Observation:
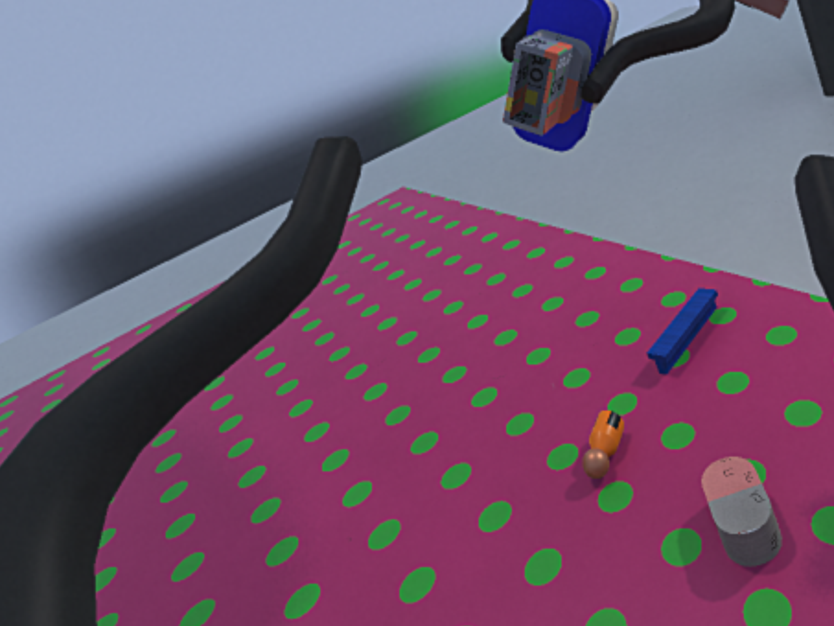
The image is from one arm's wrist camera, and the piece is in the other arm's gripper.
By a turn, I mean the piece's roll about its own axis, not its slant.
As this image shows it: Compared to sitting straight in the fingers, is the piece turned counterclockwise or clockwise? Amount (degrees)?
9° counterclockwise
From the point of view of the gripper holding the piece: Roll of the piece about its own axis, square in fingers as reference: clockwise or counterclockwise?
Clockwise
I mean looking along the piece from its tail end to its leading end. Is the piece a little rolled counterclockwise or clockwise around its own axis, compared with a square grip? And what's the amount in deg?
9° clockwise
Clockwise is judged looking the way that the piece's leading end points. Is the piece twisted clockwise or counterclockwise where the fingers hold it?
Clockwise
